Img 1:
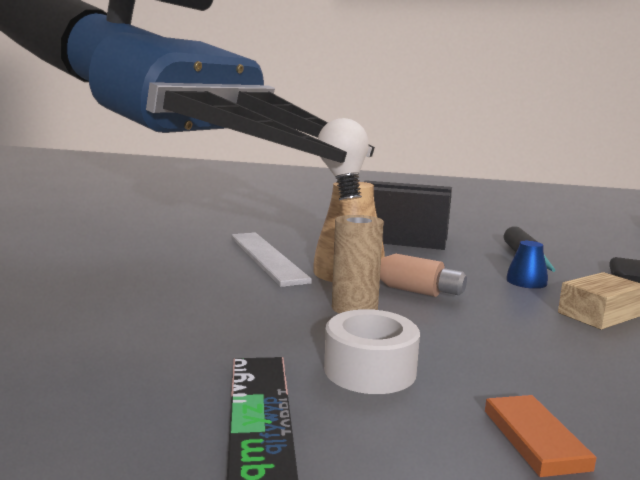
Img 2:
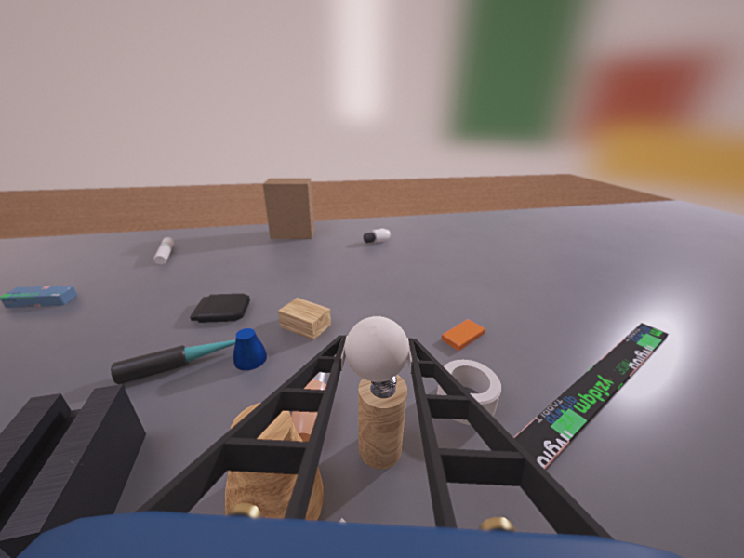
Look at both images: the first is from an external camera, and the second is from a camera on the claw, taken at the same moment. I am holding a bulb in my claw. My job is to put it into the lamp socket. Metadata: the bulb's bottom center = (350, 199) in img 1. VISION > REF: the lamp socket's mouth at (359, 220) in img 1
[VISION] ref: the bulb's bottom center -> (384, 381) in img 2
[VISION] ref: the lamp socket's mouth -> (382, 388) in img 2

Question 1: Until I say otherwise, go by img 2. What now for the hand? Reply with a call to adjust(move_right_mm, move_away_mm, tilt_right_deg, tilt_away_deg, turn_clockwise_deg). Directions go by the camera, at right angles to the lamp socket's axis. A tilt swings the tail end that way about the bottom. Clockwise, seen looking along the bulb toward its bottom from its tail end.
adjust(-0.5, 5.2, 8, 17, 0)
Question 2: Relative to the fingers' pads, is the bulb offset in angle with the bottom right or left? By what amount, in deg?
8.4° right
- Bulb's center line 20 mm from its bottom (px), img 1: (344, 158)
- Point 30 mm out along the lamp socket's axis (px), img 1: (362, 158)
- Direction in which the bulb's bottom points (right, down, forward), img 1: [0.14, 0.99, -0.01]
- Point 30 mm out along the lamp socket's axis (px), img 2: (385, 339)
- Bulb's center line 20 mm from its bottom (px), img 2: (379, 357)
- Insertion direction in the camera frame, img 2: [-0.02, 0.88, 0.47]
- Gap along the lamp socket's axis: 9.9 mm
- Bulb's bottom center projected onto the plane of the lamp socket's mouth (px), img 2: (383, 396)
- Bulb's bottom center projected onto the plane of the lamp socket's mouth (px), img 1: (349, 218)
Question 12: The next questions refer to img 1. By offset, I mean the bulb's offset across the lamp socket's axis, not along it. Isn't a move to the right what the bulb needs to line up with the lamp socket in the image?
Yes
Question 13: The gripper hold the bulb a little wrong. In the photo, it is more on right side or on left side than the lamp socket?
Left side
